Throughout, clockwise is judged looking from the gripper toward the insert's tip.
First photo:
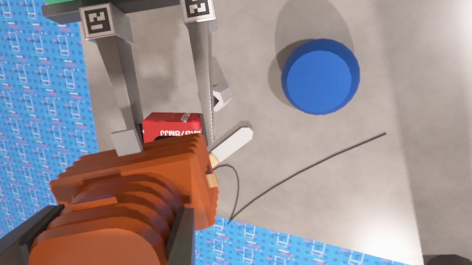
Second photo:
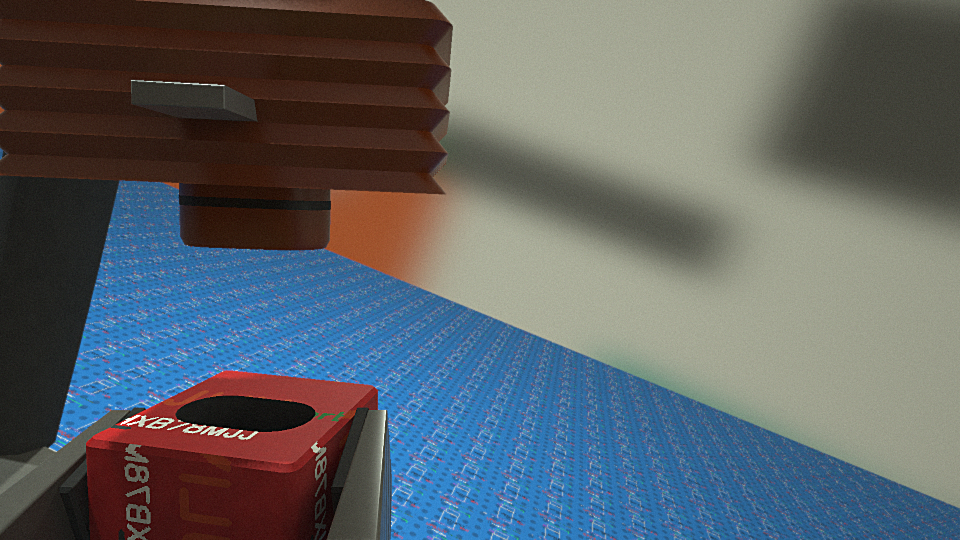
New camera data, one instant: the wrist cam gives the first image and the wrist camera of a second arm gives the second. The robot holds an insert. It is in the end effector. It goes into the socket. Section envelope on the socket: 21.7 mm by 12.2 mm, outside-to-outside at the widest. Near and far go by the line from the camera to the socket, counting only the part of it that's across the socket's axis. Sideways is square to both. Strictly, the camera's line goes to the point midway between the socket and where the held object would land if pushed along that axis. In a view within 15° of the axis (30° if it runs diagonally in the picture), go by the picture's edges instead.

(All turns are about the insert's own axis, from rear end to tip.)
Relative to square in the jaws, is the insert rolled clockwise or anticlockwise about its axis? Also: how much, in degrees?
Anticlockwise, 13.4°
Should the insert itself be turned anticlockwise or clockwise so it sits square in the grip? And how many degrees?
Clockwise, 13.4°
